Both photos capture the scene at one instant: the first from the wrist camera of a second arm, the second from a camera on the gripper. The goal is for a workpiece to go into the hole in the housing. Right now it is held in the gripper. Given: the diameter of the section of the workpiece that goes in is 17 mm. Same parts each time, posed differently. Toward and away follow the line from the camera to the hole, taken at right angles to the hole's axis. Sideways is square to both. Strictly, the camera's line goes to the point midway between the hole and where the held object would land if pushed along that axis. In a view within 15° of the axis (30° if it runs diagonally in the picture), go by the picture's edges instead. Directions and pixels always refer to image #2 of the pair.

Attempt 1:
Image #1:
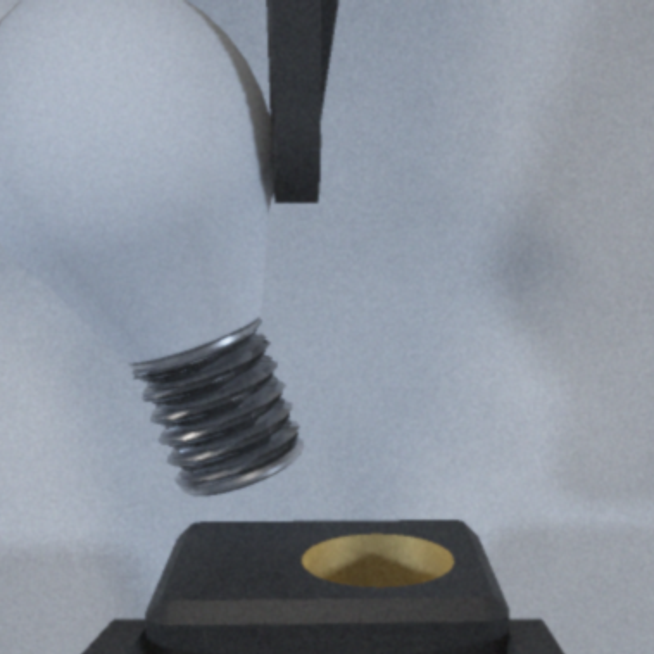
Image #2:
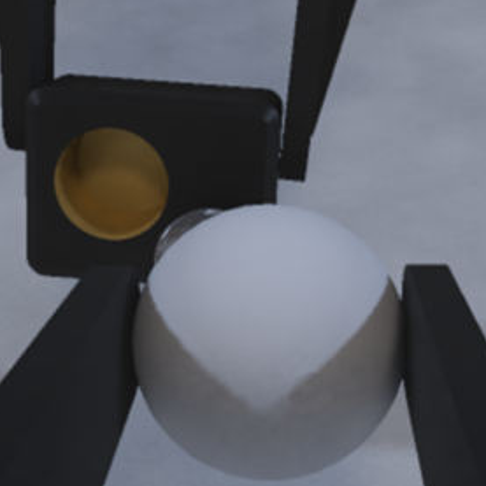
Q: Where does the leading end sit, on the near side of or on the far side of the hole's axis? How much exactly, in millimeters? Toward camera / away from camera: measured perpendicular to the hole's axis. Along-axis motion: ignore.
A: 0.8 mm to the far side

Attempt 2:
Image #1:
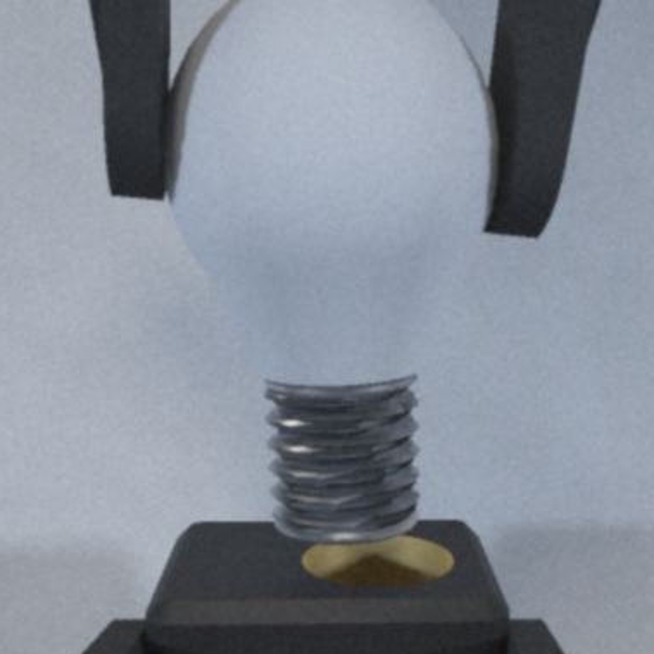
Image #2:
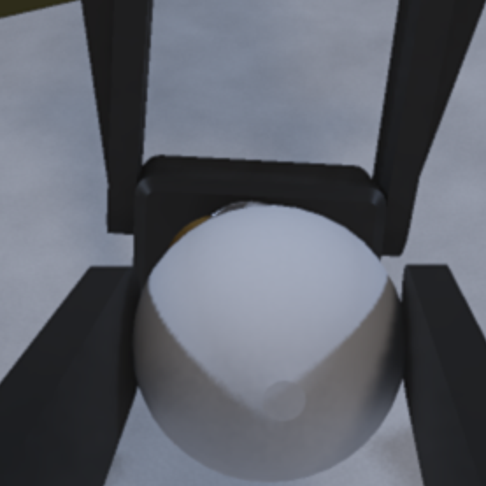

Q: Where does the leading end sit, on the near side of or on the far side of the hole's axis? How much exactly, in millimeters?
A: 4.6 mm to the near side

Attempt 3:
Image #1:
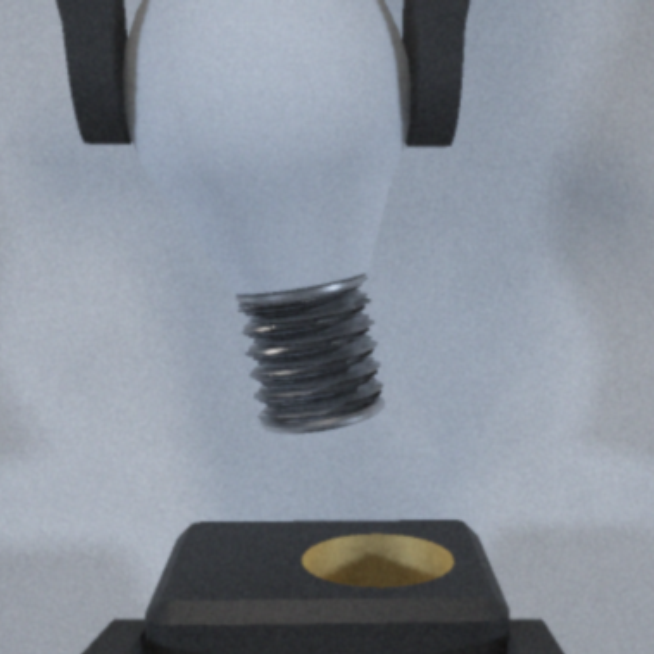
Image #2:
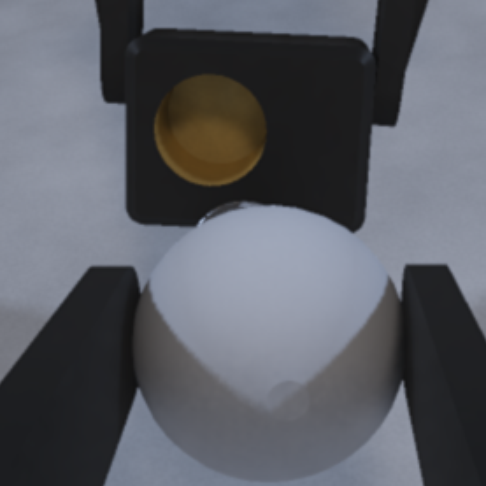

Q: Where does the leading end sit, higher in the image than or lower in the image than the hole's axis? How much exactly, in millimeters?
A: 16.2 mm lower

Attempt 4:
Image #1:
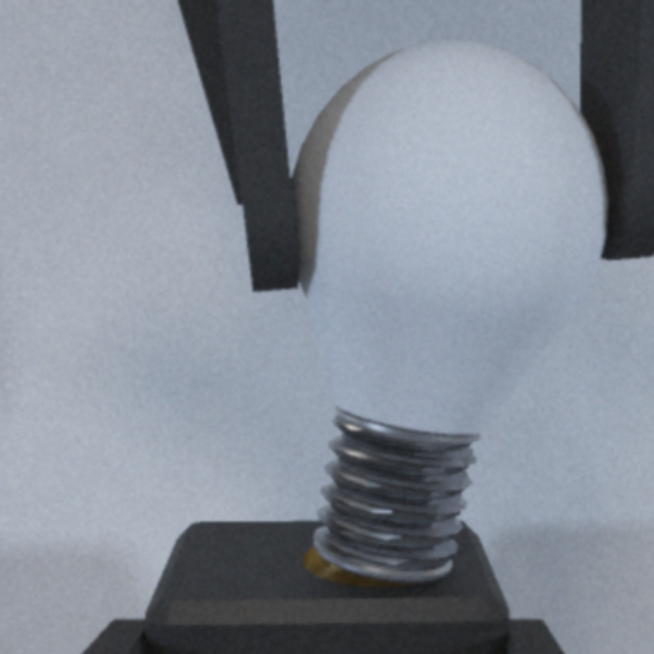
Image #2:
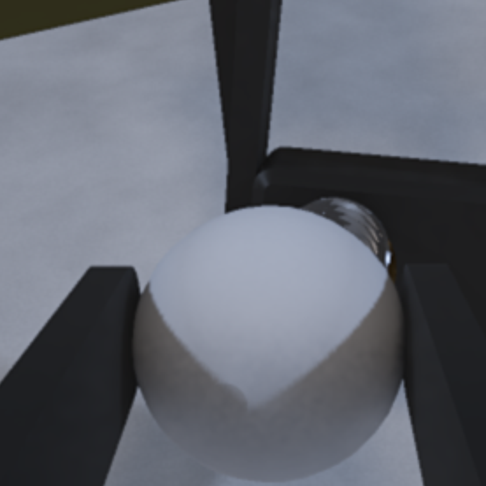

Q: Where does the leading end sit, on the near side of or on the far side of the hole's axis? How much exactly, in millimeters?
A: 3.7 mm to the near side
